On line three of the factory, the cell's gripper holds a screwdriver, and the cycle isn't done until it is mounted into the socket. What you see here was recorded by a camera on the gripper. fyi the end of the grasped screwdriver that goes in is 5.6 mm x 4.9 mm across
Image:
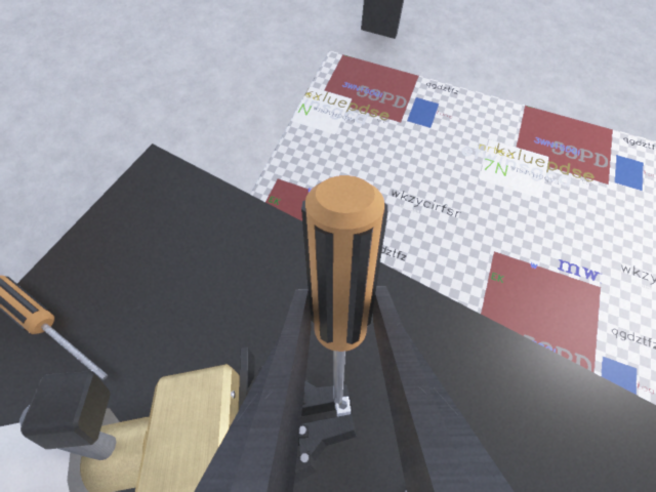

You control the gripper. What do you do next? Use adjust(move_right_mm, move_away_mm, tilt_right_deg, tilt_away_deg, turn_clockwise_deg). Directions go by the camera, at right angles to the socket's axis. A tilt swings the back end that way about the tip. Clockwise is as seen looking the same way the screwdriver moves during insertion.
adjust(3.0, -0.5, -2, 0, 11)
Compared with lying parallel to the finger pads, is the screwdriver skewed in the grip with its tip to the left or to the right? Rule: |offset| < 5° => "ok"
ok
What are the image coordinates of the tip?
[337, 399]
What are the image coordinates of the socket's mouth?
[342, 404]
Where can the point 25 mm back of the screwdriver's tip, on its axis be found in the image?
[338, 383]
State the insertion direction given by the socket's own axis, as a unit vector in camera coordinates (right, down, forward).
[0.04, 0.67, 0.74]
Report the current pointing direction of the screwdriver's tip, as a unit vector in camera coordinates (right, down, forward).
[0.01, 0.68, 0.74]
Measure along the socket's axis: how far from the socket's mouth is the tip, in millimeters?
7.8 mm
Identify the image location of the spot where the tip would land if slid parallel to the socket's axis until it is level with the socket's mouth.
[338, 404]
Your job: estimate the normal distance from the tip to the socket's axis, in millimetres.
3.1
